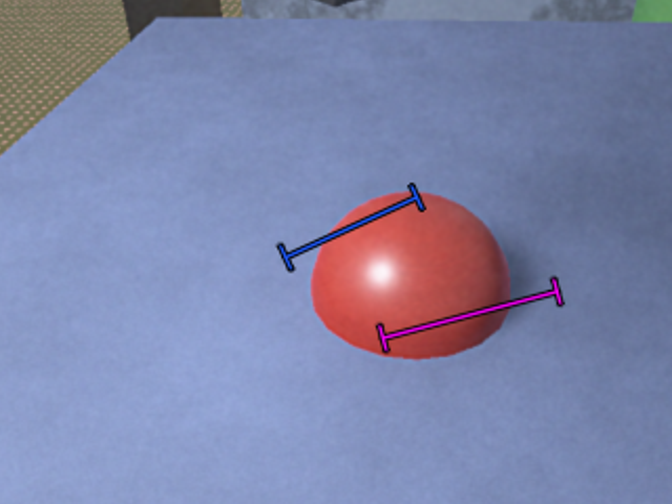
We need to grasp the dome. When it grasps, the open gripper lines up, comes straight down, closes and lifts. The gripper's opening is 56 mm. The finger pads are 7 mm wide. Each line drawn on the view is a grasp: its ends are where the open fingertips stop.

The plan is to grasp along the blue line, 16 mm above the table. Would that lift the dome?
No
